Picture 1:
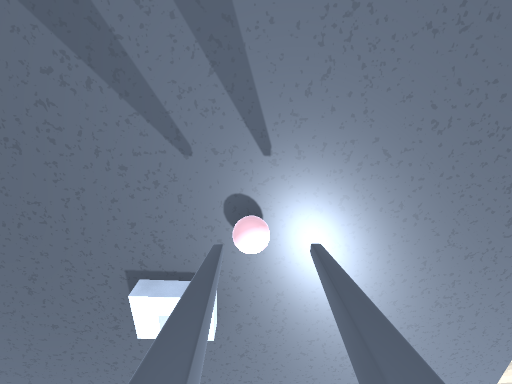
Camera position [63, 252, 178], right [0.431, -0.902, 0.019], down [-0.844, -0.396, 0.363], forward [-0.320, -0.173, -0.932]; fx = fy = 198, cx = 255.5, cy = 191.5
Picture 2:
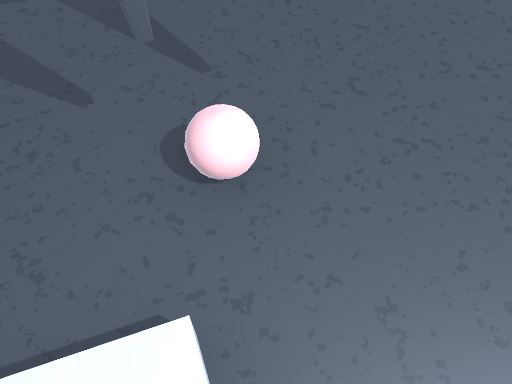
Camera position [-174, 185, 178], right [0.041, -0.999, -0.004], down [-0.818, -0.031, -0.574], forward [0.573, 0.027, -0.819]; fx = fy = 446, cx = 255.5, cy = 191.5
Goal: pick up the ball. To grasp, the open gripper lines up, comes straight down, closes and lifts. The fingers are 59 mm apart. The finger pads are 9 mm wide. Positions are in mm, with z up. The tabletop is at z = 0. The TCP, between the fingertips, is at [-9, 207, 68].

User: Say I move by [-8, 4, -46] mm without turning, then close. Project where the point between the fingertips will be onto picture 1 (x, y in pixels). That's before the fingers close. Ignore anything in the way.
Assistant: [255, 221]

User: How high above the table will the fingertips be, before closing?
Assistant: 21 mm

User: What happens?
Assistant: It slips out as the fingers close.
